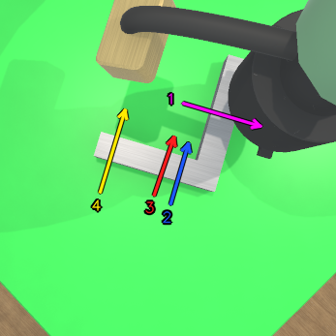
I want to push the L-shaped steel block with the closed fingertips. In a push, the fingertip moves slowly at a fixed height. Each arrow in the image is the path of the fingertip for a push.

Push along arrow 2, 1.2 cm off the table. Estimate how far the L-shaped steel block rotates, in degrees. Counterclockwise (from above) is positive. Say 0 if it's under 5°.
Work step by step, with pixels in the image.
The push goes from (170, 204) to (188, 143).
In the image, it goes mostly up.
The center of mass is at (188, 138).
The push's line passes through the center of mass.
Pushing up, through the center of mass, slides it with almost no turn.
Answer: 0
